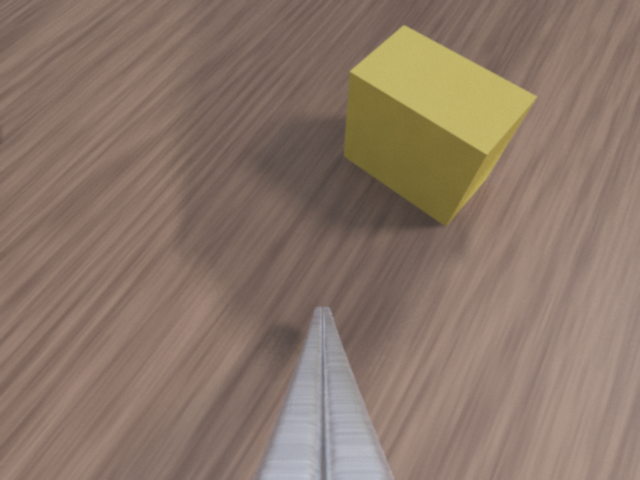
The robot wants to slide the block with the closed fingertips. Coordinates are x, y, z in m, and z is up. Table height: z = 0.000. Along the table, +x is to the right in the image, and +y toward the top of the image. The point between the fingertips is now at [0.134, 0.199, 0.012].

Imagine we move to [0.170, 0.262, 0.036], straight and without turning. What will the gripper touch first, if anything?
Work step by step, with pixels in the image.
Path of the gripper's tip: [322, 315] to [427, 115]
Height above the table: 0.012 m to 0.036 m
After 0.064 m, a finger hits the block at [415, 140].
Answer: The block

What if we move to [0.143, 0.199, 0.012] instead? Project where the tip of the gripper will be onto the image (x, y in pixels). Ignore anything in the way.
[349, 315]

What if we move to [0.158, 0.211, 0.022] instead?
[397, 267]
